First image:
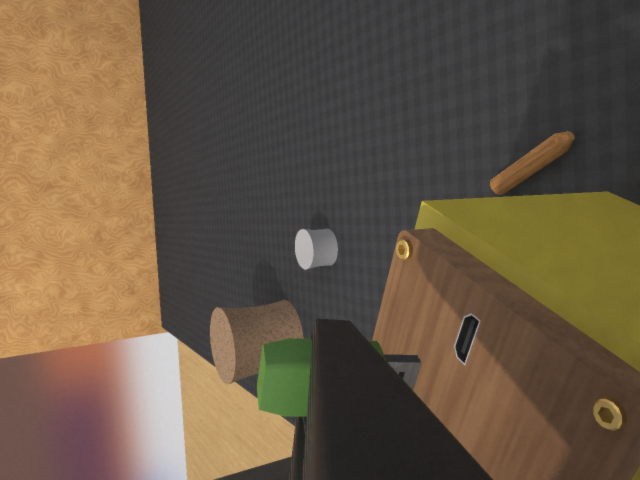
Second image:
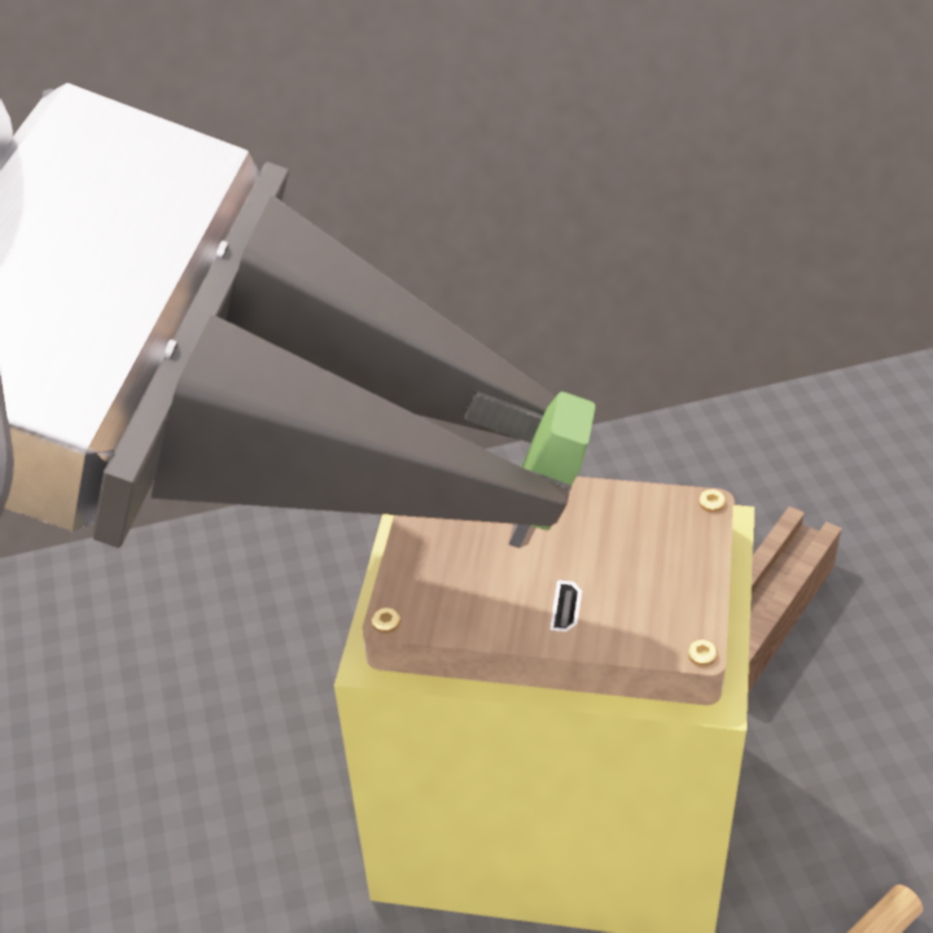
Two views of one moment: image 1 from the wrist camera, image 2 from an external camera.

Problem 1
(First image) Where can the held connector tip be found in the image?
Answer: [412, 379]
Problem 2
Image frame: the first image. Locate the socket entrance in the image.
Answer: [465, 337]
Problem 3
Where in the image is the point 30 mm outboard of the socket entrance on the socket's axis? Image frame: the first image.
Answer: [377, 356]
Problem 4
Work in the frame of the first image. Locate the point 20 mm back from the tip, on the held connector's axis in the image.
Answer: [331, 377]
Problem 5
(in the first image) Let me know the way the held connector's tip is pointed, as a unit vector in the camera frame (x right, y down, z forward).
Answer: [0.97, 0.07, 0.22]
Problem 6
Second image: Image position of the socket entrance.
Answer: [566, 606]
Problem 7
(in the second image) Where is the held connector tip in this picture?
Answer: [522, 526]
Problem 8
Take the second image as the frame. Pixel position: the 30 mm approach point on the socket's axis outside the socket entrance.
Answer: [567, 519]
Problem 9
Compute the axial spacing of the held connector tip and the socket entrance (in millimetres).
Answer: 26.8 mm
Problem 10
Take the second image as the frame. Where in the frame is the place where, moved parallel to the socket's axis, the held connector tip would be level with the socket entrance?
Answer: [523, 603]
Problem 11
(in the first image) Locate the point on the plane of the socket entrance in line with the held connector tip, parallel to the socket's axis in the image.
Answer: [492, 359]
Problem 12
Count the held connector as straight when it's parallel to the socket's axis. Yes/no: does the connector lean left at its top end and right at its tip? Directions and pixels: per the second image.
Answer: no
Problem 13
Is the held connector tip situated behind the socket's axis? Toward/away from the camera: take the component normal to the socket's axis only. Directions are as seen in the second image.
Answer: yes
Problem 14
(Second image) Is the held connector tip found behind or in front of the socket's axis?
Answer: behind
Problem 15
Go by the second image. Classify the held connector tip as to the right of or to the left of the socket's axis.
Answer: left
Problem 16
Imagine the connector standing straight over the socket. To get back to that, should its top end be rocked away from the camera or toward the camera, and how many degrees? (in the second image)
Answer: Away from the camera, 2 degrees.
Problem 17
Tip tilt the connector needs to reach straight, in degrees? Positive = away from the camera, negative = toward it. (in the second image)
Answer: -2°
